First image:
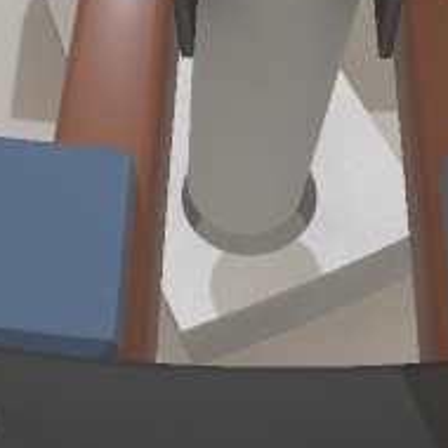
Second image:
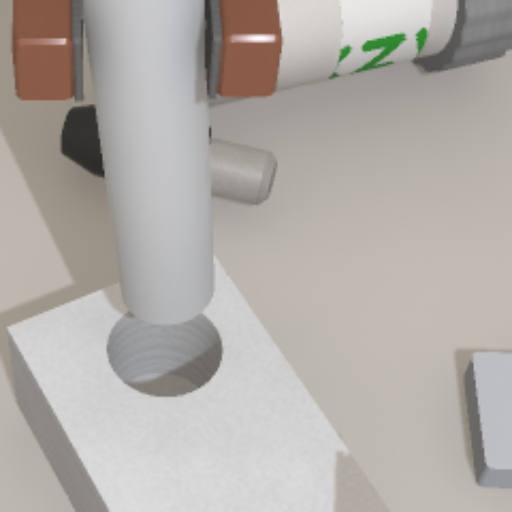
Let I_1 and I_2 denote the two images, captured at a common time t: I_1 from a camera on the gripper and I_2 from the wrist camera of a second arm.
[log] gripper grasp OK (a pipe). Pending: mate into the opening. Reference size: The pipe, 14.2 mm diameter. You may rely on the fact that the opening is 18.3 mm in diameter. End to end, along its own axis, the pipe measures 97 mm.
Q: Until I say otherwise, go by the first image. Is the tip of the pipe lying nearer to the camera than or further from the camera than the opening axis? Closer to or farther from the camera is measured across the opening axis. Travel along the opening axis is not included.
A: nearer

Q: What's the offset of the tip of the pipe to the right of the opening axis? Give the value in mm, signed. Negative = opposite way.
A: -0.4

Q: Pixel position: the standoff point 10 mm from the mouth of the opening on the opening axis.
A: (247, 165)

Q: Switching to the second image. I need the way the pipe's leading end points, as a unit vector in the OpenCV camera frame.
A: [0.09, 0.51, 0.85]

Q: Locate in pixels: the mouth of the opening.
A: (164, 348)

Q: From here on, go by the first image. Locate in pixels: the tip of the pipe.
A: (245, 182)

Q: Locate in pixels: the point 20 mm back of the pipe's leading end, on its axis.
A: (257, 111)

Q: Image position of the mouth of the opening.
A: (249, 195)

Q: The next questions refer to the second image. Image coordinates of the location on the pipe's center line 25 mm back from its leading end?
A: (157, 172)

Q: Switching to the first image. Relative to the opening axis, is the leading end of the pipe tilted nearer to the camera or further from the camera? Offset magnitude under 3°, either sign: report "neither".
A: neither

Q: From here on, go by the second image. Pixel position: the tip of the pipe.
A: (167, 287)

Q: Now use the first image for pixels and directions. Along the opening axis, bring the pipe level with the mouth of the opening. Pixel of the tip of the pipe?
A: (247, 215)

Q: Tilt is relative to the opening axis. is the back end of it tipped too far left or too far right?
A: right

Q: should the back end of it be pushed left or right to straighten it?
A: left

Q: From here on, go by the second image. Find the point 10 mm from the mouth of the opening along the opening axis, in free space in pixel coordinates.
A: (167, 310)

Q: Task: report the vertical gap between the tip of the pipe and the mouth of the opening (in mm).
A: 11.6 mm

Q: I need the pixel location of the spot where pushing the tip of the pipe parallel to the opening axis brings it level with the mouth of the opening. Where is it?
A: (164, 331)
